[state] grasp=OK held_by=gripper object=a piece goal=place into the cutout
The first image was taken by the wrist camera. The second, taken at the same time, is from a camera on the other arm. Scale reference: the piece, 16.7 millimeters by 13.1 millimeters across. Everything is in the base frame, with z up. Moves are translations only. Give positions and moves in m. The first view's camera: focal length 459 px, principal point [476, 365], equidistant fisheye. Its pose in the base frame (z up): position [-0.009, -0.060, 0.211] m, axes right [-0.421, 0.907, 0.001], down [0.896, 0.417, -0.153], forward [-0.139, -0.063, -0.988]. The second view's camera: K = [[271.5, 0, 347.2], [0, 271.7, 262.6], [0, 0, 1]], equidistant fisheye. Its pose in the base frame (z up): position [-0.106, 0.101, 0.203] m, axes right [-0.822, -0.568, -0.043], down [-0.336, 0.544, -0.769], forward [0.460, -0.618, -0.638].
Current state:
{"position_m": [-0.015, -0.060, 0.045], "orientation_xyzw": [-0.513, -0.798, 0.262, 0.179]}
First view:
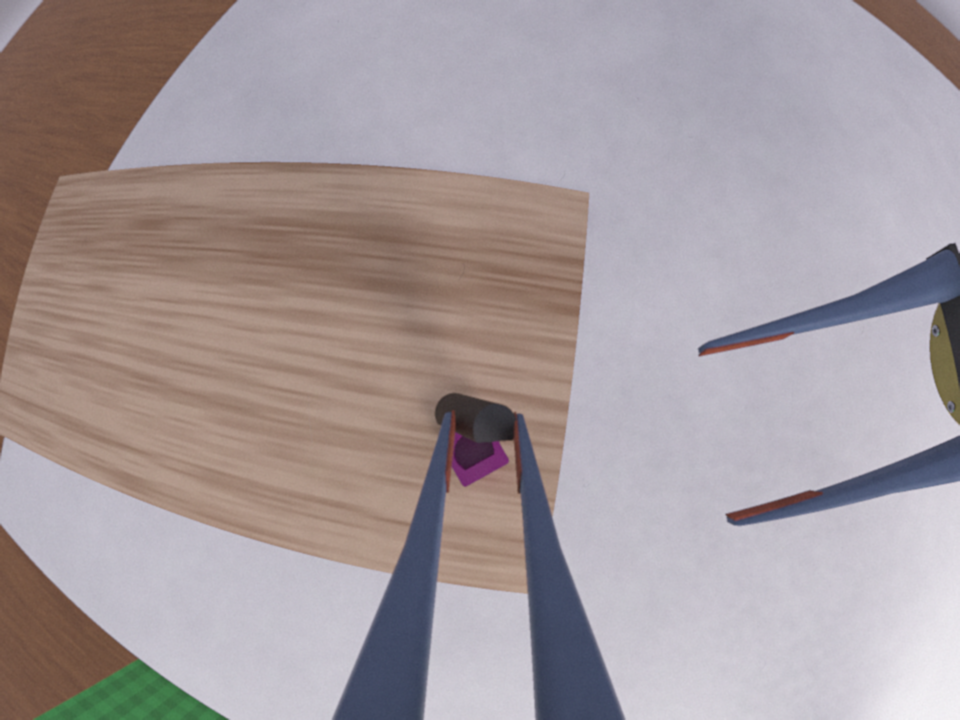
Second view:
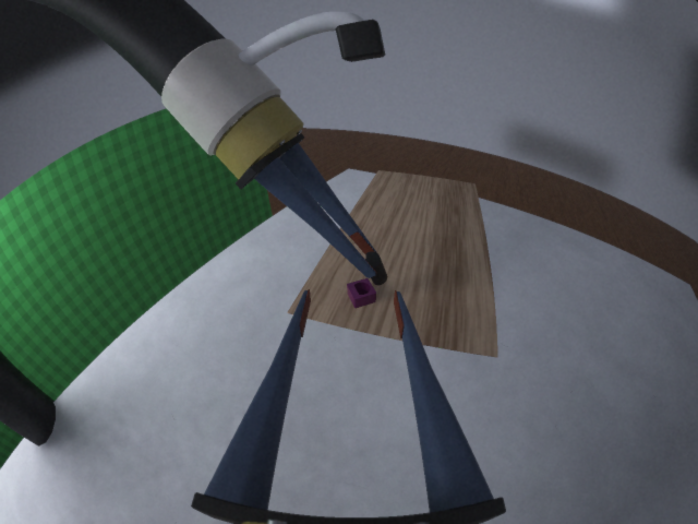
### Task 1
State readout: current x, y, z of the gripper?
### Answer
[-0.015, -0.060, 0.045]
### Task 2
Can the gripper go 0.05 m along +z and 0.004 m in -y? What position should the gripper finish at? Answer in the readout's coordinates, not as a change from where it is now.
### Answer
[-0.015, -0.064, 0.095]
